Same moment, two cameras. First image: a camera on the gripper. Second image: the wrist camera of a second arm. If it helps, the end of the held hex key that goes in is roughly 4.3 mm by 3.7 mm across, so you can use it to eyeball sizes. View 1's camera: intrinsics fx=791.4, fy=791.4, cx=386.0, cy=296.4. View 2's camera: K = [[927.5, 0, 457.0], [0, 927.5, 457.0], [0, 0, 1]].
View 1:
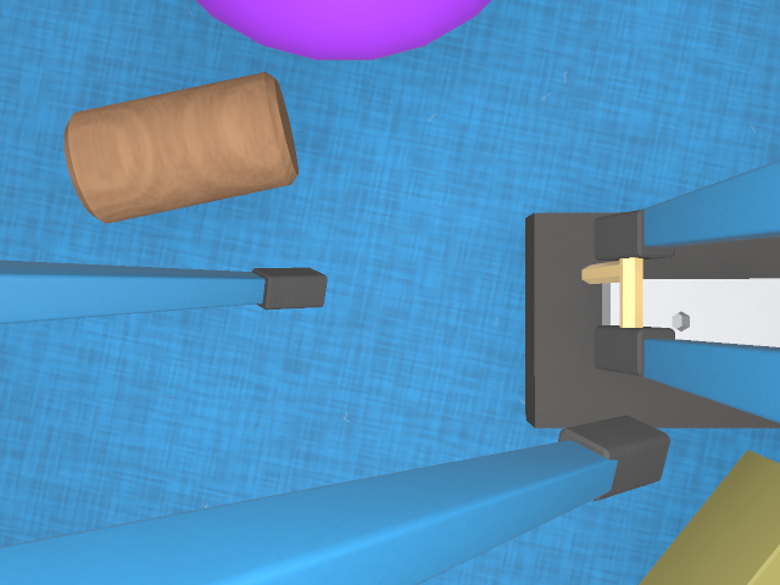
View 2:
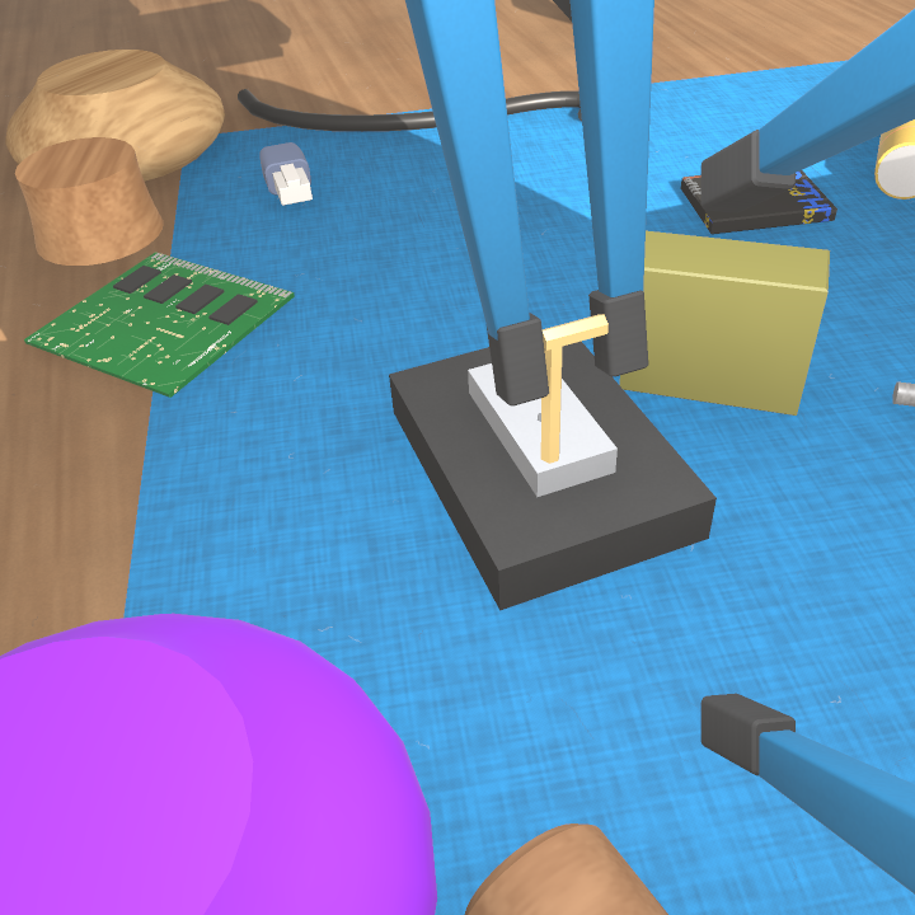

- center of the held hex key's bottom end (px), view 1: (589, 274)
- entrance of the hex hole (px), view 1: (681, 321)
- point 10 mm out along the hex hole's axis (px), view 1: (697, 322)
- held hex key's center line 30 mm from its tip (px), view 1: (630, 270)
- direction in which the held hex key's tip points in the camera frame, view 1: [0.00, 0.00, 1.00]
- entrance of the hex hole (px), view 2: (546, 417)
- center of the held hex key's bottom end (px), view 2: (550, 457)
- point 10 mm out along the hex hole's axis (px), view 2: (547, 384)
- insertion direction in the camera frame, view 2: [0.05, 0.74, 0.67]
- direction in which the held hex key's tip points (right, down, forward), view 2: [0.05, 0.74, 0.67]
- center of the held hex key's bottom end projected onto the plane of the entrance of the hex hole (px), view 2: (549, 496)
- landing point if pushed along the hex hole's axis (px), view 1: (577, 276)
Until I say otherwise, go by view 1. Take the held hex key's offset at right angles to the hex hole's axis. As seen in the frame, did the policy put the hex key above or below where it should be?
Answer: Above
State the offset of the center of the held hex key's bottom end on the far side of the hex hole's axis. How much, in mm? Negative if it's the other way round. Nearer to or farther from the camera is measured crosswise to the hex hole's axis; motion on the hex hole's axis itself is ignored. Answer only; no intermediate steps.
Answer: -24
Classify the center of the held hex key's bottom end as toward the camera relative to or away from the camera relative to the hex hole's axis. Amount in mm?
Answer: toward, 24 mm
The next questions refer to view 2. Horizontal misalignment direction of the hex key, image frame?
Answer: right
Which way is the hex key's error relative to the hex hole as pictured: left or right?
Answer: Right
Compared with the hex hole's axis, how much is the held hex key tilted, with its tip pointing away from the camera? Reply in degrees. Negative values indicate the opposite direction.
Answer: 0
